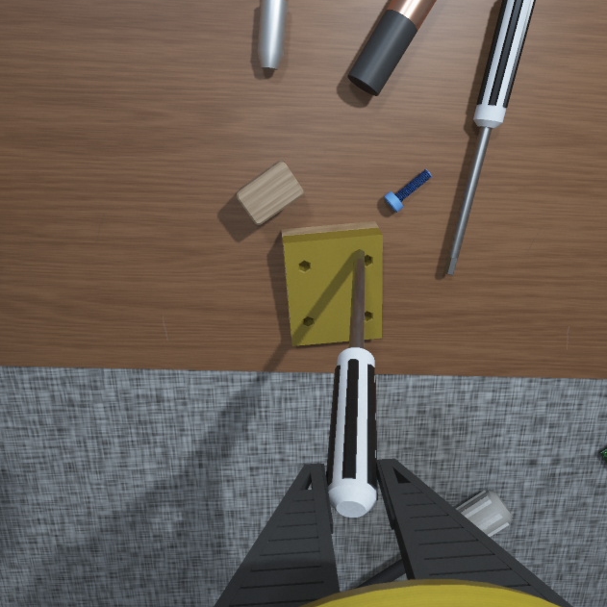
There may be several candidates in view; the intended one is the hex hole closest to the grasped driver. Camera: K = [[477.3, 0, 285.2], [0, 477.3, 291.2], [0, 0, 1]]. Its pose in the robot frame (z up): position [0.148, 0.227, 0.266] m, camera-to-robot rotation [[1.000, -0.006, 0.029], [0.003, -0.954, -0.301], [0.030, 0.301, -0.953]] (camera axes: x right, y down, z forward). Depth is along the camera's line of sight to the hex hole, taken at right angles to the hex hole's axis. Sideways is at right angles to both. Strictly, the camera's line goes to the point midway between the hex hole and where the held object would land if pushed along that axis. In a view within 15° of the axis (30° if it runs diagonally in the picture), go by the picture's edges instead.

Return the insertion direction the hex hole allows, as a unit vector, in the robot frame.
[-0.01, 0.14, -0.99]
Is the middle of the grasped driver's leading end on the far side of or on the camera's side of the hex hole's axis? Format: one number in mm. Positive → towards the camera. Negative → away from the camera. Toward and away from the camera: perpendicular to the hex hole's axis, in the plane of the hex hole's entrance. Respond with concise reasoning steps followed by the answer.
Tip at (359, 253), hex hole at (366, 261)
Gap along the axis ≈ 1.9 mm
Pushed straight in, it lands at (358, 252)
Its miss has a component of 11.7 px towards the camera
Scale that way ≈ 1.71 px/mm
Offset = 11.7 / 1.71 = 6.8 mm
=> +6.8
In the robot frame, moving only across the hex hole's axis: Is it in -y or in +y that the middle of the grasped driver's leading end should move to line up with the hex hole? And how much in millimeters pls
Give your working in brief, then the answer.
Move right ≈ 1.6 mm, along [0.87, 0.48, 0.06]
Move away from the camera ≈ 6.8 mm, along [0.49, -0.86, -0.13]
y: 1.6 × 0.48 + 6.8 × -0.86 = -5.1 mm
=> 5.1 mm -y
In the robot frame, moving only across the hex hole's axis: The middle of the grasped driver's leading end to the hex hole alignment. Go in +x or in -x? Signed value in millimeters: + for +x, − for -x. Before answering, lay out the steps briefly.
Move right ≈ 1.6 mm, along [0.87, 0.48, 0.06]
Move away from the camera ≈ 6.8 mm, along [0.49, -0.86, -0.13]
x: 1.6 × 0.87 + 6.8 × 0.49 = 4.7 mm
=> +4.7
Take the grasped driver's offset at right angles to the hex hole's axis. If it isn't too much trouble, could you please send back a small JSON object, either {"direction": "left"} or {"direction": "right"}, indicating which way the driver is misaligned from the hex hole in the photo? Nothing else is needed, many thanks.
{"direction": "left"}
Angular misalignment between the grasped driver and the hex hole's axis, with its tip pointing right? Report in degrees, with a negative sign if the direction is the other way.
+14
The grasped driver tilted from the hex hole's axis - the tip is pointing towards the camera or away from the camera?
towards
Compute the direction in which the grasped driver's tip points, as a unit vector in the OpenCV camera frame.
[0.14, -0.57, 0.81]
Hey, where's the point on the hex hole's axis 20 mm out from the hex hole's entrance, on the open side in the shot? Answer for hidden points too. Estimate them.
(374, 276)
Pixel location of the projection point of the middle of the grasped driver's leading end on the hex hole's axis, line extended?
(367, 262)
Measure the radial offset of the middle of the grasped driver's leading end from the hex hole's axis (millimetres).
7.0
